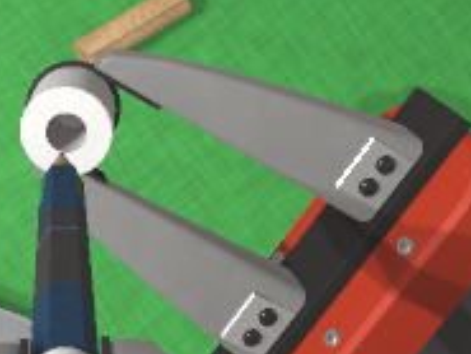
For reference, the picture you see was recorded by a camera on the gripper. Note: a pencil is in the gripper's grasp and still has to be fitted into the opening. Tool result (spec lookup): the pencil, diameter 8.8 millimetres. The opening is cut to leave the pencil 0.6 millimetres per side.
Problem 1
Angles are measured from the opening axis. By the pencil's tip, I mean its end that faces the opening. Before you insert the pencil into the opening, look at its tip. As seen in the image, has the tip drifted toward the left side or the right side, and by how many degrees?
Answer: The left side, 5 degrees

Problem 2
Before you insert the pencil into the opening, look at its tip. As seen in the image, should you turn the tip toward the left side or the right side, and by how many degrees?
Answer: The right side, 5 degrees

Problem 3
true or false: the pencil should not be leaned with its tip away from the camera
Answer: true

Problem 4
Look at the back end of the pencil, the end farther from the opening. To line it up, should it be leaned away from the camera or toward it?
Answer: Away
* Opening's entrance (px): (66, 132)
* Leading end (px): (61, 154)
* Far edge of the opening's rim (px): (61, 151)
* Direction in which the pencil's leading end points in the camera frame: [-0.03, -0.17, 0.98]
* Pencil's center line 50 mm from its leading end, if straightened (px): (36, 250)
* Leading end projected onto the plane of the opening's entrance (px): (67, 132)
